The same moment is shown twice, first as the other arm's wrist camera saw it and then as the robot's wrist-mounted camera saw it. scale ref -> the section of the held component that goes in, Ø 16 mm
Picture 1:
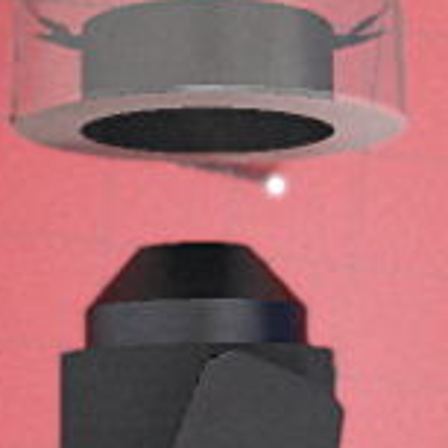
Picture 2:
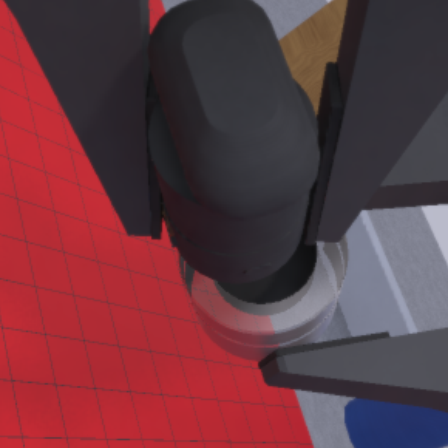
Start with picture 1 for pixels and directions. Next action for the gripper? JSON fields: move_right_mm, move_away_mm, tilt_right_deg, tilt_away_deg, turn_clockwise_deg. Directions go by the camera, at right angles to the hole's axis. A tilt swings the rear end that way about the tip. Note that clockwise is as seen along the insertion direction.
{"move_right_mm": 0.9, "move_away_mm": -3.7, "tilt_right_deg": -1, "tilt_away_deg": 1, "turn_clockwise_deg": 0}
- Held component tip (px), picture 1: (194, 247)
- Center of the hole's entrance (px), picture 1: (206, 132)
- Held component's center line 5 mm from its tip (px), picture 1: (195, 318)
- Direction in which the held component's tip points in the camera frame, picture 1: [-0.01, -0.97, 0.24]
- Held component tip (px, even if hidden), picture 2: (237, 236)
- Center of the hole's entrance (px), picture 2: (262, 251)
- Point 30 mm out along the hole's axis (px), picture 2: (259, 172)
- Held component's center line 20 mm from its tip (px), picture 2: (234, 184)
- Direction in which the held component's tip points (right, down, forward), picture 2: [0.09, 0.27, 0.96]
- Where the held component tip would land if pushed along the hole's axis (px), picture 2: (239, 253)
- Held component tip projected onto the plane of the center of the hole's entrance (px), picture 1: (194, 142)
